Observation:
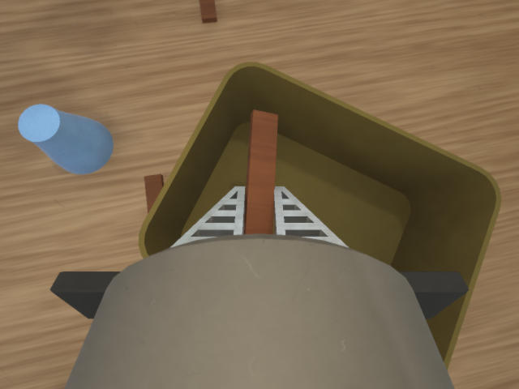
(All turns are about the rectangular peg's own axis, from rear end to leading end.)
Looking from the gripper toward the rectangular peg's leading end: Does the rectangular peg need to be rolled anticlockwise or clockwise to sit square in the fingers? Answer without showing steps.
anticlockwise
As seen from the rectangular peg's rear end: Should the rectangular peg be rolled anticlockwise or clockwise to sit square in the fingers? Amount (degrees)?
17° anticlockwise
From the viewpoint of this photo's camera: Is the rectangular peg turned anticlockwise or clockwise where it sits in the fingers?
clockwise
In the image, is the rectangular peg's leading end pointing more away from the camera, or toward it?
away
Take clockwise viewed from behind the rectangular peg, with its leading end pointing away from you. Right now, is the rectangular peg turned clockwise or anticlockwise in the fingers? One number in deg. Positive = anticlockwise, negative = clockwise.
-17
